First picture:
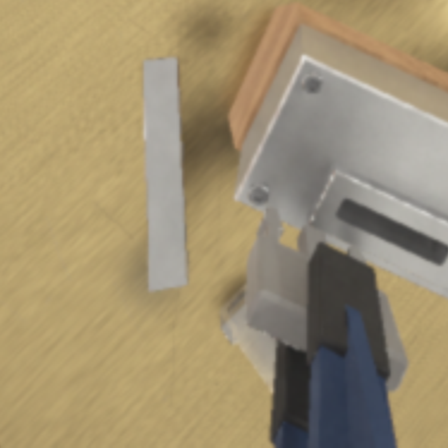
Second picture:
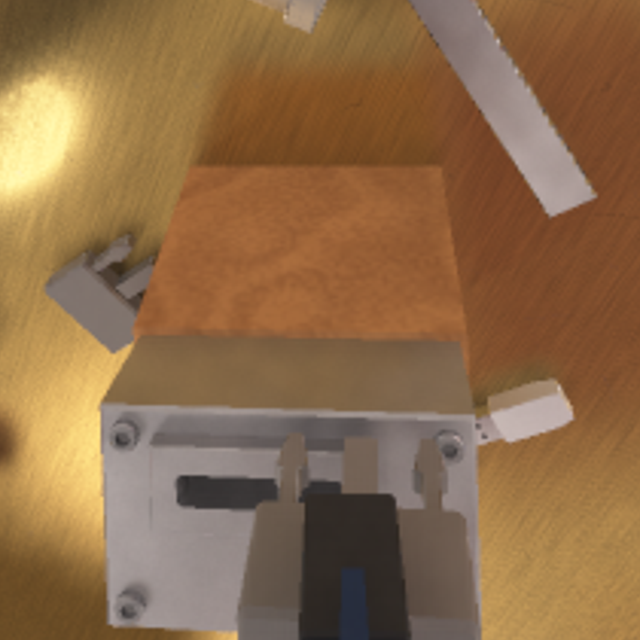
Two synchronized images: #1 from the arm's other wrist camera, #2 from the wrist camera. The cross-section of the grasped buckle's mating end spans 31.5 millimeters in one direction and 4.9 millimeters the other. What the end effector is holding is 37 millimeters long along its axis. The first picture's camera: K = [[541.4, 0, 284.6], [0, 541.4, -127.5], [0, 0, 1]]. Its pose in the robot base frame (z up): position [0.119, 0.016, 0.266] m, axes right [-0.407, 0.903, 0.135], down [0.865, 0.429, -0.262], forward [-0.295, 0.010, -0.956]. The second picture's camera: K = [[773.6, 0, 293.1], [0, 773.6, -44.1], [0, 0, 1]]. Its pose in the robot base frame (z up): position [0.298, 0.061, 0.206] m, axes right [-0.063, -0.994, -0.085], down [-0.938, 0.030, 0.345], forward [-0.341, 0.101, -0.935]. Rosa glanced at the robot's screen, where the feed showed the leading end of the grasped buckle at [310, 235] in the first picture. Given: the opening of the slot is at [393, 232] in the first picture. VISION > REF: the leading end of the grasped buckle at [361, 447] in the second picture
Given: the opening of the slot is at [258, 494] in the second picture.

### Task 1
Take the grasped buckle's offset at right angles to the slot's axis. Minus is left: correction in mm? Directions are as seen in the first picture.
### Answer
22.5 mm
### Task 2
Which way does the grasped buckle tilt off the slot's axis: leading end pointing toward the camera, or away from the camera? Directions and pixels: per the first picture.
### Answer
away
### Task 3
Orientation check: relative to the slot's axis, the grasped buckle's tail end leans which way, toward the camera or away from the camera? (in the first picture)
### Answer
toward
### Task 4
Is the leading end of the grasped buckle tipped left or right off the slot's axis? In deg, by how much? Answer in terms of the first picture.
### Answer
4 deg left
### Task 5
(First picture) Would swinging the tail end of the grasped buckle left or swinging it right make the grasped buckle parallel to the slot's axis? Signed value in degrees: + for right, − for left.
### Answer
-4
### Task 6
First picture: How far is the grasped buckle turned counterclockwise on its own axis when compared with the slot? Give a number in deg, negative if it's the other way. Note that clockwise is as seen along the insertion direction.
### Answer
0
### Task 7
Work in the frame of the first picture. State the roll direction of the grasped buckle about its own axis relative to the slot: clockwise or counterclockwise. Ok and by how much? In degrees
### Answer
0 deg
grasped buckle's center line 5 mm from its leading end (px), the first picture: [312, 246]
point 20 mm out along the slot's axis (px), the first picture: [409, 290]
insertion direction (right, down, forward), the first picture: [0.01, -0.04, 1.00]
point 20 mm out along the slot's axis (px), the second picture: [241, 578]
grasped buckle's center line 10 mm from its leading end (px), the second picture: [360, 489]
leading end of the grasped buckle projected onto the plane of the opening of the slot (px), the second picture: [361, 445]
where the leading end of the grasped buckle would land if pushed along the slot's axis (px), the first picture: [310, 233]
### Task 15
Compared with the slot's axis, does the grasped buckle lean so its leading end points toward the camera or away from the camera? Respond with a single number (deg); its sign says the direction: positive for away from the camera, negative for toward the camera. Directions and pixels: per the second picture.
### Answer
-6
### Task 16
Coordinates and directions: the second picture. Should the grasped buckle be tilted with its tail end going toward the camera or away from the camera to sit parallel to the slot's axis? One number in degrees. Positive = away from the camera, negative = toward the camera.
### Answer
-6
